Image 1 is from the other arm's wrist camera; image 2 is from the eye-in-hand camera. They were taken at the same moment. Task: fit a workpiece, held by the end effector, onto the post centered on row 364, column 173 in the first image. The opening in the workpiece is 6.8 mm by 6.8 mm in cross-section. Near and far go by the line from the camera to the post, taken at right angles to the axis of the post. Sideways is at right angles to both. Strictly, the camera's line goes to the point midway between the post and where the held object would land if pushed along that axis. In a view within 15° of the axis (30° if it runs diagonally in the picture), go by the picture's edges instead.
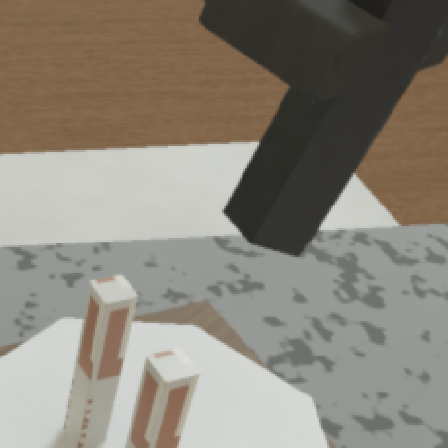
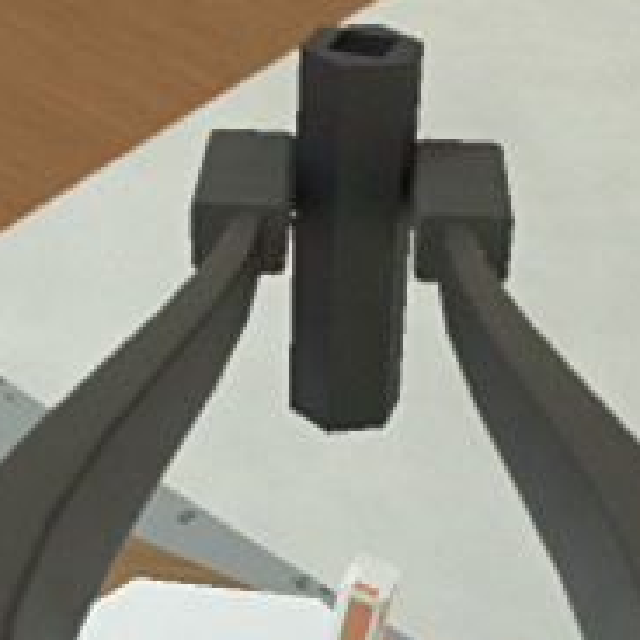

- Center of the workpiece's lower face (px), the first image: [267, 226]
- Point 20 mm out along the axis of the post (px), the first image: [199, 263]
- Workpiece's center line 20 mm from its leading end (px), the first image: [336, 108]
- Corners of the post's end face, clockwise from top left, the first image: [145, 355], [179, 347], [200, 373], [165, 382]
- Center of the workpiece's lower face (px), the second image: [344, 404]
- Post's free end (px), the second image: [371, 575]
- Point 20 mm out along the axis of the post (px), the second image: [400, 471]
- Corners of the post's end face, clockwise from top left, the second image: [358, 551], [401, 569], [385, 600], [341, 582]
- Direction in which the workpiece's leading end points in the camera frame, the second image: [-0.08, 0.89, 0.45]
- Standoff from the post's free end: 26 mm
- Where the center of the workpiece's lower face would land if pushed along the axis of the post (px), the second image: [312, 543]
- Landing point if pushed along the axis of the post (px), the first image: [226, 357]

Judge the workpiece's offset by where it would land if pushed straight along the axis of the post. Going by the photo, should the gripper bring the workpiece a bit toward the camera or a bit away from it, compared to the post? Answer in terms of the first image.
A bit toward the camera, 5 mm.

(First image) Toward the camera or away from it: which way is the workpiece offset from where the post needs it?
Away

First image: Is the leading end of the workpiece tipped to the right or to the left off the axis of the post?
Left

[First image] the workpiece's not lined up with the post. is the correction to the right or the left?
to the left

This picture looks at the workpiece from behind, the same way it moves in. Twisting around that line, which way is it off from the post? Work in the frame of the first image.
Counterclockwise.

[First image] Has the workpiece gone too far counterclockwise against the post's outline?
Yes

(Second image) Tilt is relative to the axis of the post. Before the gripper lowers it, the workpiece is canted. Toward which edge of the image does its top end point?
Left
